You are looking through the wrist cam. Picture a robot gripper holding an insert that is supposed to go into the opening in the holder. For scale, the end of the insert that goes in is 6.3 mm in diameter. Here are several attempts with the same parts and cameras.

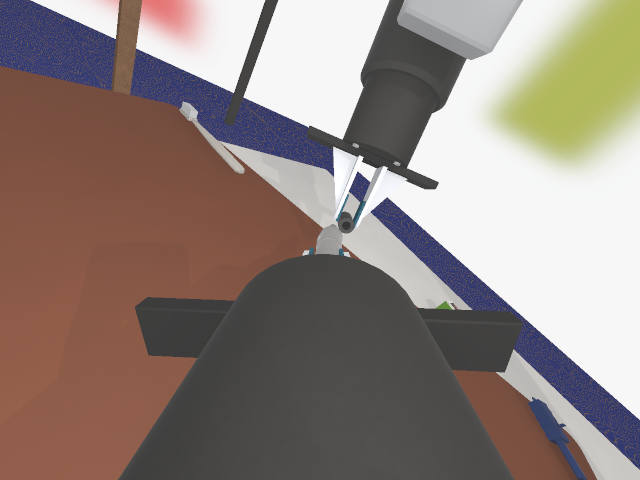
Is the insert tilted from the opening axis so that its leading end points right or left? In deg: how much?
Right, 4°
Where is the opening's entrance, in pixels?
(346, 225)
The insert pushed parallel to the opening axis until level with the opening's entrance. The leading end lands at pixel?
(332, 224)

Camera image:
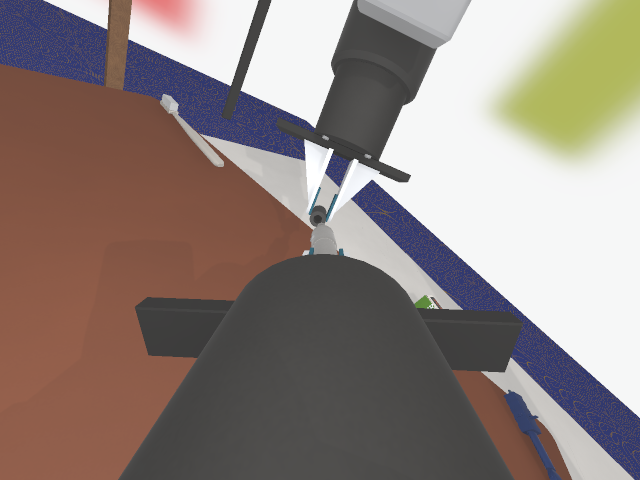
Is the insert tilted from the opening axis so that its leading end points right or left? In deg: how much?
Left, 4°
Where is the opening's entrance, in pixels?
(317, 219)
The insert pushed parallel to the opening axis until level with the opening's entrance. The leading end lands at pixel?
(321, 223)

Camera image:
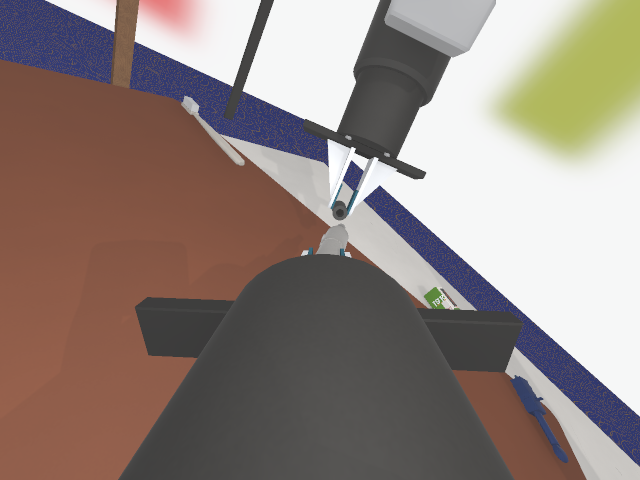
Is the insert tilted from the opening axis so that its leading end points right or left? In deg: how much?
Right, 10°
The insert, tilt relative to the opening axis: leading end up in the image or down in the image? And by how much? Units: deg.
0°
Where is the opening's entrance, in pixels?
(340, 213)
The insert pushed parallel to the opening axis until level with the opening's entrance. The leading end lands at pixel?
(339, 218)

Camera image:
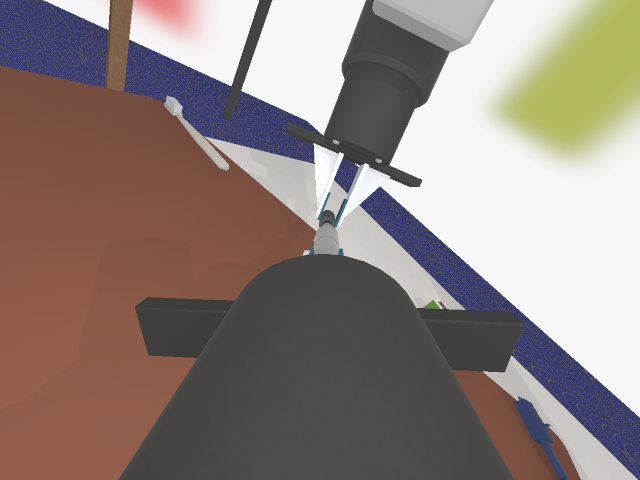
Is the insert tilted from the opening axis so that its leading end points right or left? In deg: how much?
0°
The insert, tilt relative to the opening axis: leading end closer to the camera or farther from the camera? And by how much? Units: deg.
0°
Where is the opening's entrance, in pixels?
(327, 225)
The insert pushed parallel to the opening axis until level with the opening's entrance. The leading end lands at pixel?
(327, 225)

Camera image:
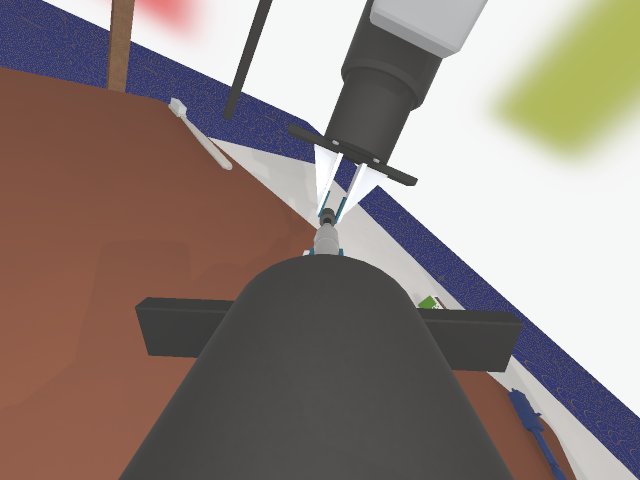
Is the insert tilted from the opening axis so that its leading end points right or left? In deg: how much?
0°
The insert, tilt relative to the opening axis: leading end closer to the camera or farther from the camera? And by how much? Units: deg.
0°
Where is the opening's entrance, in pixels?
(327, 221)
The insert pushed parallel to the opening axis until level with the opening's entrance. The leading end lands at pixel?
(327, 221)

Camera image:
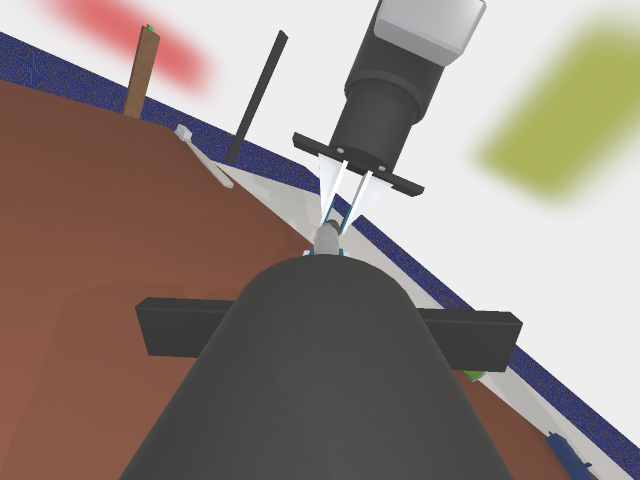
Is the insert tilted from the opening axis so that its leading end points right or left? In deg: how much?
Right, 1°
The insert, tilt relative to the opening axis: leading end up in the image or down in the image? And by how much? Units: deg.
Up, 10°
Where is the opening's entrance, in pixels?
(332, 230)
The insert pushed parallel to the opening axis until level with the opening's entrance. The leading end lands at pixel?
(327, 226)

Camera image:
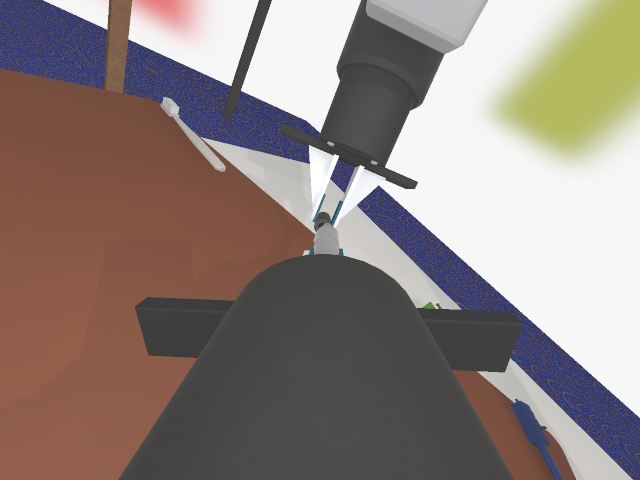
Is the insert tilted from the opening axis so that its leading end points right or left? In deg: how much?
0°
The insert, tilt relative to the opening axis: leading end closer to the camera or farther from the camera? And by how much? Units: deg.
0°
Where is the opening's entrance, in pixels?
(322, 227)
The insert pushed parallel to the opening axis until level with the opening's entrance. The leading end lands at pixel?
(327, 225)

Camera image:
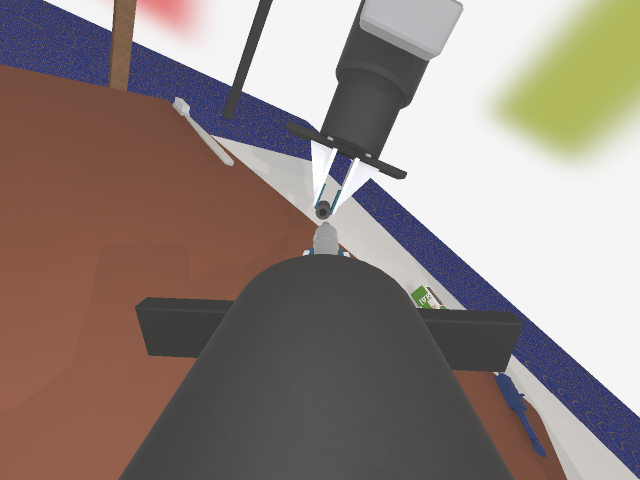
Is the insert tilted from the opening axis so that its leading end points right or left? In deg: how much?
Left, 1°
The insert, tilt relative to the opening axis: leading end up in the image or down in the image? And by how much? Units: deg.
Up, 1°
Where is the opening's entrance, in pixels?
(322, 212)
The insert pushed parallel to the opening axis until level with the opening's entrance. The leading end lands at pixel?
(326, 215)
